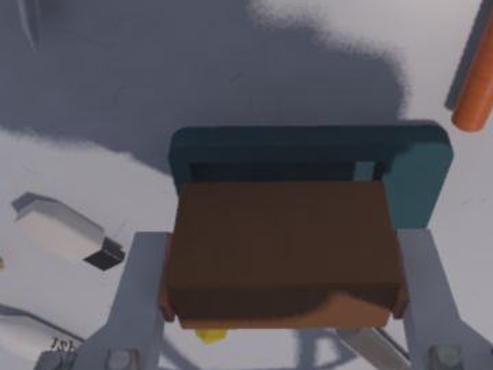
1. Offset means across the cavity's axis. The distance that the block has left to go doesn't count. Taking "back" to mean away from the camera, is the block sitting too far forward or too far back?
too far forward

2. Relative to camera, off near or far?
Near

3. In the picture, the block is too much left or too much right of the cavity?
Too much left

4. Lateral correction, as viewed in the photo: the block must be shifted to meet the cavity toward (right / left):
Right

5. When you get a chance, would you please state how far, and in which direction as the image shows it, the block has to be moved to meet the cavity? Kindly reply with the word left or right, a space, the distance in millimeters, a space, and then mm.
right 1.5 mm
